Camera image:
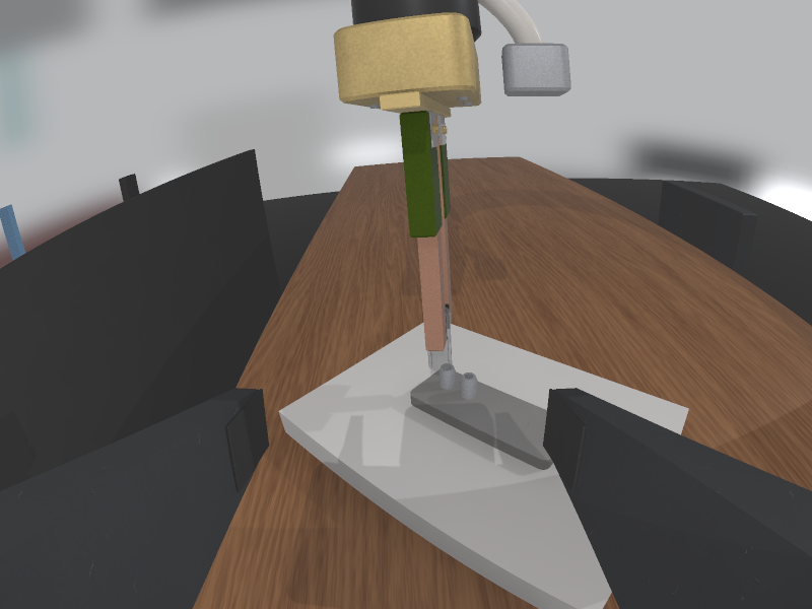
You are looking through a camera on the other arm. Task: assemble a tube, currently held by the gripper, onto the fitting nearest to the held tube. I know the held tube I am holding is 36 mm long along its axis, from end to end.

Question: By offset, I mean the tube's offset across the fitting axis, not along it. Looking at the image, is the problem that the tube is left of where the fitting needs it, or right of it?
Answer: It's left of it.
